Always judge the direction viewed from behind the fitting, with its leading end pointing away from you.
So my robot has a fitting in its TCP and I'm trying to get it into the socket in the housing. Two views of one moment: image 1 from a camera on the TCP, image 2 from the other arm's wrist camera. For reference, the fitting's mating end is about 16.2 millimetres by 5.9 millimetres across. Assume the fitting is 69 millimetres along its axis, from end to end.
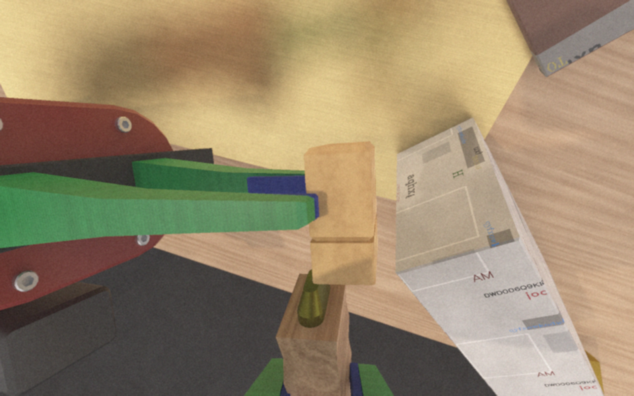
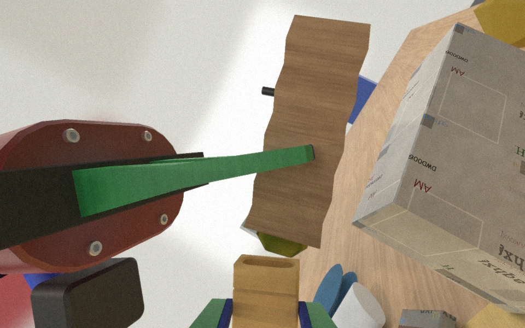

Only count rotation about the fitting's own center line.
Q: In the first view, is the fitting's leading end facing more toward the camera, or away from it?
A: toward
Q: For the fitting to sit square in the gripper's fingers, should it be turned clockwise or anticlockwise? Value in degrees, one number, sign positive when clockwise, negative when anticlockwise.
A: 7
